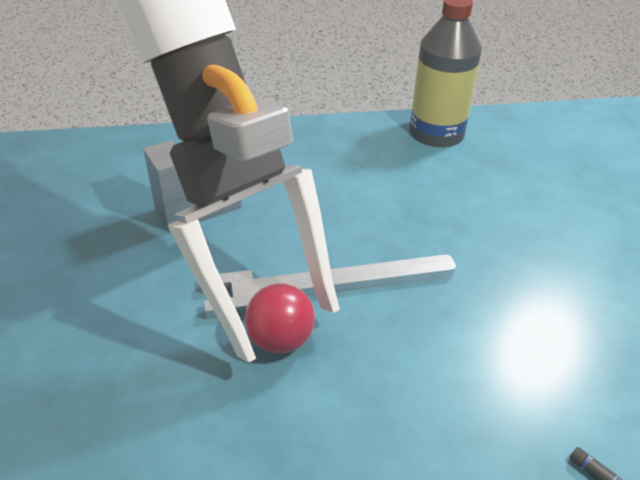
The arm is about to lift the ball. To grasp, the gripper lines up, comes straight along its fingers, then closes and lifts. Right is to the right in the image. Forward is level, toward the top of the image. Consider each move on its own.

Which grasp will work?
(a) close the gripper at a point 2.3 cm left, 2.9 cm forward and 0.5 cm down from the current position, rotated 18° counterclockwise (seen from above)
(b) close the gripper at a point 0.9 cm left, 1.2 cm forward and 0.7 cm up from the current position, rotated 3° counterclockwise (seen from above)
(b)

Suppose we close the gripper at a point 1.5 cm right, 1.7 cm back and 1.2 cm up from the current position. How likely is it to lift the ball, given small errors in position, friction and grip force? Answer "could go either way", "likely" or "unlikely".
unlikely

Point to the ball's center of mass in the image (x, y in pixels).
(280, 318)

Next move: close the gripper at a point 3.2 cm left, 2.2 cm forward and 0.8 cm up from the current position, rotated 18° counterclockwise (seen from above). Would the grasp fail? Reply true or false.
true

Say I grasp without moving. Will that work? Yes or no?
Yes

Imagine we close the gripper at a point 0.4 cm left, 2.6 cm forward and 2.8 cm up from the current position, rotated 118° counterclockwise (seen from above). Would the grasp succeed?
No.

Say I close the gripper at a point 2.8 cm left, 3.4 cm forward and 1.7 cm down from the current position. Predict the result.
A finger hits the wrench on the way in.
